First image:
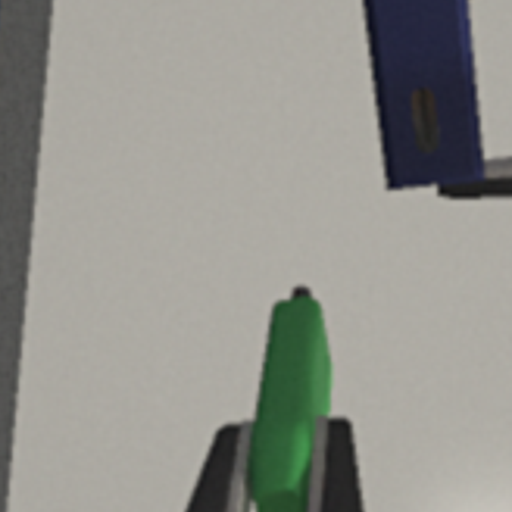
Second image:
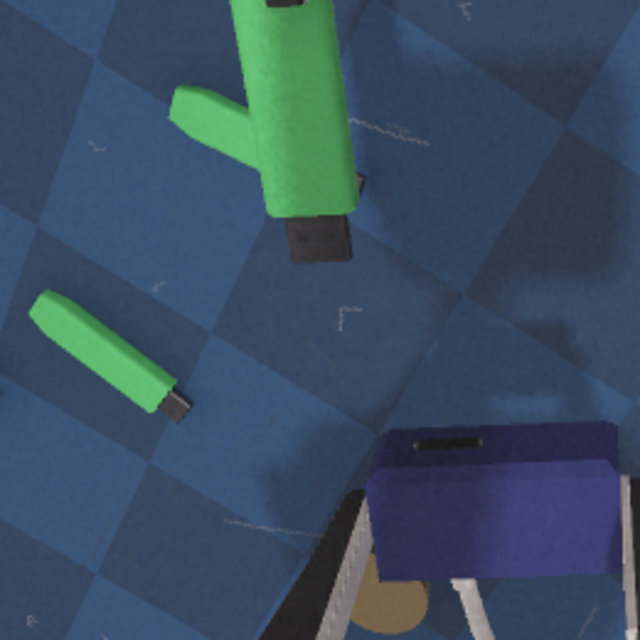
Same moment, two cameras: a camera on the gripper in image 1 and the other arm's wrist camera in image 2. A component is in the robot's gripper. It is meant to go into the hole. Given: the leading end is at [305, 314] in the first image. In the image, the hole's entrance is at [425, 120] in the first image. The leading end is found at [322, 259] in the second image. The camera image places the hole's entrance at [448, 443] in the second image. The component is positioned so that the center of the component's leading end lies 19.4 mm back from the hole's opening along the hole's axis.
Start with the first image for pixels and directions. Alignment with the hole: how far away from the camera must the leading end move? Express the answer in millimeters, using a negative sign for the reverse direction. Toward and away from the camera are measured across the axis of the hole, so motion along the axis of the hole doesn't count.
-19.3
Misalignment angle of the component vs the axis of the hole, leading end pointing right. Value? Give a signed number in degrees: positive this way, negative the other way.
0
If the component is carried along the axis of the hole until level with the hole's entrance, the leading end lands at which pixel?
[312, 252]
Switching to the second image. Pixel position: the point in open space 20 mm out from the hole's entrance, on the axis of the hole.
[431, 298]
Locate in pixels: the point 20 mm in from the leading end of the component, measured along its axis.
[298, 109]
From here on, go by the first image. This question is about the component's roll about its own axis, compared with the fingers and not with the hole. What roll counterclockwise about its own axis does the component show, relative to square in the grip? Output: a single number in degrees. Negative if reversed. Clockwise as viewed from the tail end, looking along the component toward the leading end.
4
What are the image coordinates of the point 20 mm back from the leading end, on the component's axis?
[296, 391]
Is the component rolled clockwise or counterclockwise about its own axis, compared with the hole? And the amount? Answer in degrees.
1 degree counterclockwise
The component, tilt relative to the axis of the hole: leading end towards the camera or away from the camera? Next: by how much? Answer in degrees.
0 degrees
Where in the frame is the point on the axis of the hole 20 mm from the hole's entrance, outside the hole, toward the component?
[429, 173]
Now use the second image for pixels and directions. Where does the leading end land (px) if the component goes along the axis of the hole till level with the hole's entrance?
[342, 390]
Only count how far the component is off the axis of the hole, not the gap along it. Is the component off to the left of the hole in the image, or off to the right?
It's off to the left.
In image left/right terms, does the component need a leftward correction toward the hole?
No
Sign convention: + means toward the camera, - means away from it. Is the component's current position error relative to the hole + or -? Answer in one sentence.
The error is -.
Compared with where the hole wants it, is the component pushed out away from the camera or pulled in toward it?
Pushed out
